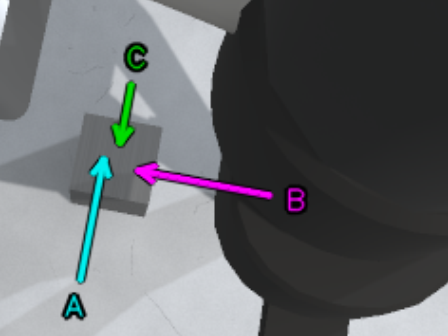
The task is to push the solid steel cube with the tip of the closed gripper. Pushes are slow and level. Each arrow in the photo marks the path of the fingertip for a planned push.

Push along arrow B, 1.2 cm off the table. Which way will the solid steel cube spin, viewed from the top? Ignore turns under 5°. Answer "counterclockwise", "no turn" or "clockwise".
no turn
